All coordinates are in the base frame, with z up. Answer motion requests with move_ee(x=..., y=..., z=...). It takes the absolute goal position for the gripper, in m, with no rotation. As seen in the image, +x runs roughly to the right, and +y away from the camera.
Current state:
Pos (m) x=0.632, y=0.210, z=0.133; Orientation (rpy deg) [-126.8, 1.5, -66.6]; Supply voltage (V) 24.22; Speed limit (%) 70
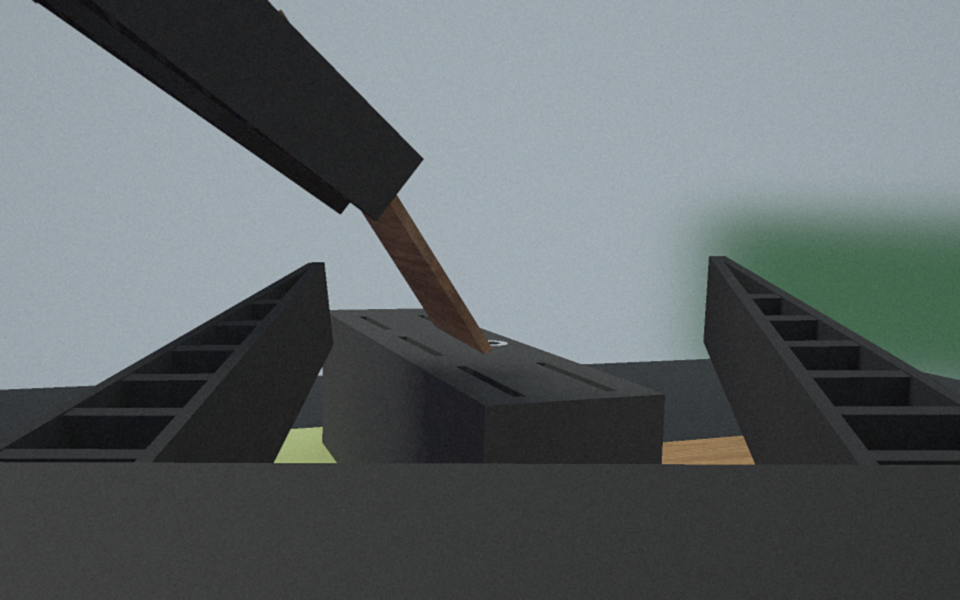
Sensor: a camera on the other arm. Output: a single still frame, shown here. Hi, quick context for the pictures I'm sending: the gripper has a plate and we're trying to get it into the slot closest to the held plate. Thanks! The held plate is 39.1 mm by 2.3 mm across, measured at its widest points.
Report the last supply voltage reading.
24.22 V

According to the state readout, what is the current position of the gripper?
x=0.632, y=0.210, z=0.133
